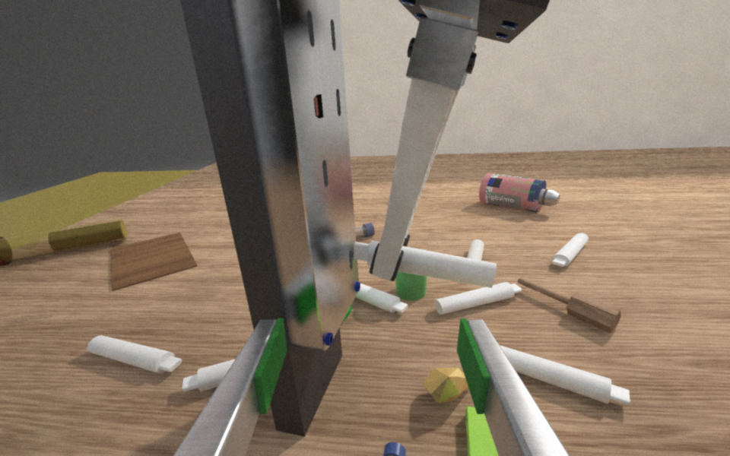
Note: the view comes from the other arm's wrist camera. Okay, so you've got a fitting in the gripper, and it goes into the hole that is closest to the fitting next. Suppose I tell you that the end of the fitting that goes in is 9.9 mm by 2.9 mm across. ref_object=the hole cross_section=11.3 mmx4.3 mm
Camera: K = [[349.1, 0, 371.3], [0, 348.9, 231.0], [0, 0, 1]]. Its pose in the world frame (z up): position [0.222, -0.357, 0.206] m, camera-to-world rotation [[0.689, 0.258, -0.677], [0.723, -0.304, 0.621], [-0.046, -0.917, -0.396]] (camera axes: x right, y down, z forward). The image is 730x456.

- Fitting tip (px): (354, 250)
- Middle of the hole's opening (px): (350, 259)
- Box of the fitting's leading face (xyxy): [353, 242, 355, 258]
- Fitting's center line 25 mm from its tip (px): (401, 258)
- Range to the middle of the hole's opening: 18.2 cm
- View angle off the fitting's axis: 75°
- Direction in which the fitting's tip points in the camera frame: [-0.96, -0.16, 0.22]

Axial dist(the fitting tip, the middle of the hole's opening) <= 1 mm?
Yes
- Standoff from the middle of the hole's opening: 0.6 mm
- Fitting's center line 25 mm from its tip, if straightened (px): (401, 254)
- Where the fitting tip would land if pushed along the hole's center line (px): (353, 250)

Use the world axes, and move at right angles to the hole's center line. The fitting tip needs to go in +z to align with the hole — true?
No

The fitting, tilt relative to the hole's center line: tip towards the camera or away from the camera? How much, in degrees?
2° towards

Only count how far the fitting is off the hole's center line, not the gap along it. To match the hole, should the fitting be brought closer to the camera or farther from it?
Closer

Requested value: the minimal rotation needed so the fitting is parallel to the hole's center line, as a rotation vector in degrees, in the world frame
[3, -5, 1]

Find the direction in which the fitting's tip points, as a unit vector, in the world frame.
[-0.85, -0.51, 0.10]

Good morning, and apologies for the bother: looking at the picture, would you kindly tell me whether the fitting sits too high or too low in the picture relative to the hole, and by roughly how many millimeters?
Too high, by 5.1 mm

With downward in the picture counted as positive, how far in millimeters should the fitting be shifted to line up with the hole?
+5.1 mm

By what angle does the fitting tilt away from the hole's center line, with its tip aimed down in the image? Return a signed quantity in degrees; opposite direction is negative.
-6

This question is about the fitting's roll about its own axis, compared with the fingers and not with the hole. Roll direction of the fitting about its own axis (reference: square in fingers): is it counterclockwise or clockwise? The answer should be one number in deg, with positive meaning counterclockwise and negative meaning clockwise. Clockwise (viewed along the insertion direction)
0

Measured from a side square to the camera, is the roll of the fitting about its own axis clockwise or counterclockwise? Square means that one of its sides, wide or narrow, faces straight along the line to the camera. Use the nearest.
Counterclockwise
